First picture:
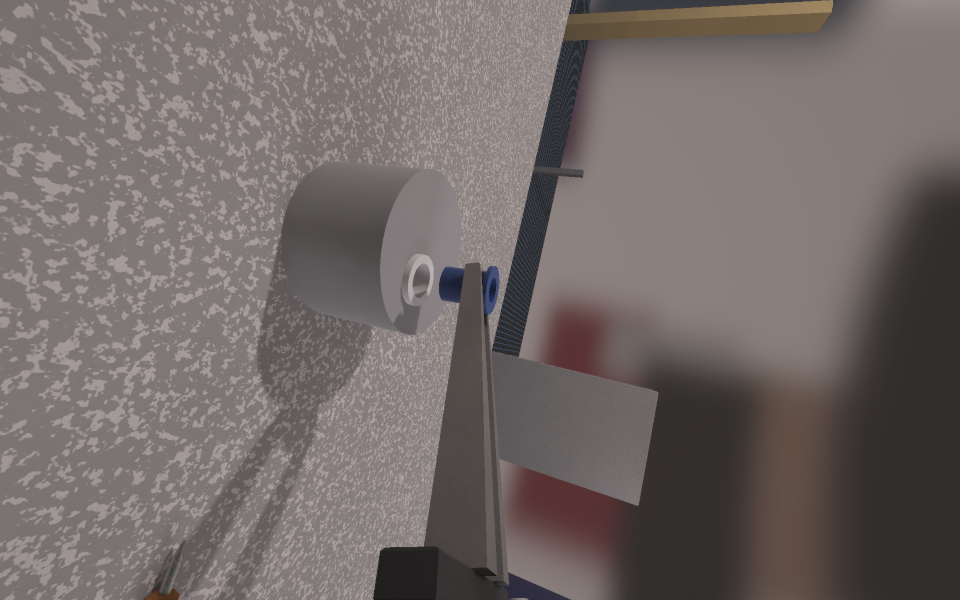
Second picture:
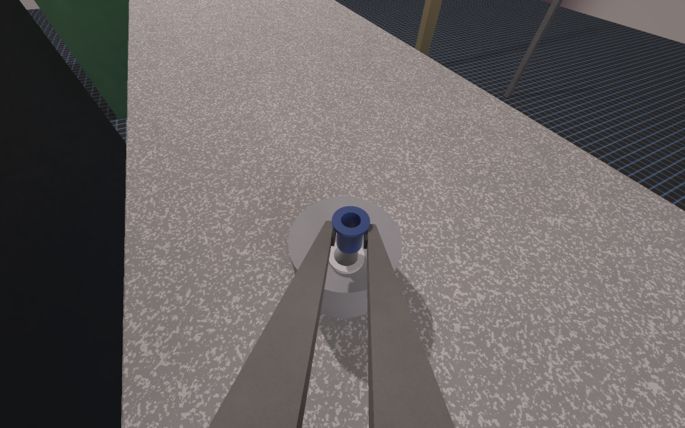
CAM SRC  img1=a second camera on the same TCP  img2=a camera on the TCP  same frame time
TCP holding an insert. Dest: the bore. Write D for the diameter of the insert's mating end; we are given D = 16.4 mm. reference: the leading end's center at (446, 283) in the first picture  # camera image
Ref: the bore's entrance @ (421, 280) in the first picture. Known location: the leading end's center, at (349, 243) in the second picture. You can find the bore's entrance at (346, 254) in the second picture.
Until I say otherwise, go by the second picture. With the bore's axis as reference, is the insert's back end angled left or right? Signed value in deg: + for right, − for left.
0

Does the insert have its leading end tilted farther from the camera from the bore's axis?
No

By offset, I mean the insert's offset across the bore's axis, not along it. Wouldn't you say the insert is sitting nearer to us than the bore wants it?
No

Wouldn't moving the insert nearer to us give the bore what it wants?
Yes
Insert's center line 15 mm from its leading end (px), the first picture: (476, 287)
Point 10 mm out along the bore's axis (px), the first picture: (440, 284)
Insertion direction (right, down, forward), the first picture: [-0.93, -0.19, 0.31]
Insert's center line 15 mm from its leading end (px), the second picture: (350, 228)
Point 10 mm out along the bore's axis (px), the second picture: (346, 247)
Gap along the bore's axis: 12 mm
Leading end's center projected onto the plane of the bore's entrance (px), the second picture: (348, 252)
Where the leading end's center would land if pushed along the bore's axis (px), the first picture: (424, 279)
